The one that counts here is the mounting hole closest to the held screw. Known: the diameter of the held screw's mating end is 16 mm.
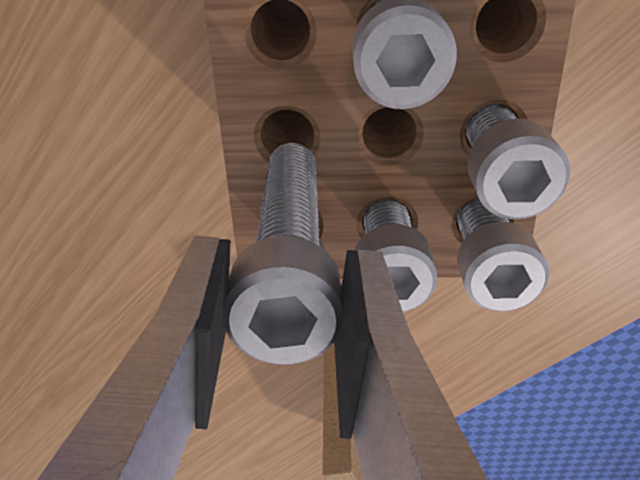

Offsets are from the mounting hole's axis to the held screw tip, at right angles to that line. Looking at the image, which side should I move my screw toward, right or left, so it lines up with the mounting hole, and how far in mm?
Left, 3 mm
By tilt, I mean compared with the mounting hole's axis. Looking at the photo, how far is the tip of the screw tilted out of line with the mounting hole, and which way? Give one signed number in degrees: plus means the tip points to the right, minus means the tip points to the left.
-2°
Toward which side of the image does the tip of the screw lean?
Left
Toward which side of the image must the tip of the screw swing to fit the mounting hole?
Right
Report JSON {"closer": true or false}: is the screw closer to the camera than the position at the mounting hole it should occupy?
{"closer": false}
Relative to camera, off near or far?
Far
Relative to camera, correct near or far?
Near
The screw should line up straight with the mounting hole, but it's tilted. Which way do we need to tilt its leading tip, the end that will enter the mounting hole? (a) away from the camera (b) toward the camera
b
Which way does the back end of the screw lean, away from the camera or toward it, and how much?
Toward the camera, 3 degrees.
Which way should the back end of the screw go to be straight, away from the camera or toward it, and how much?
Away from the camera, 3 degrees.
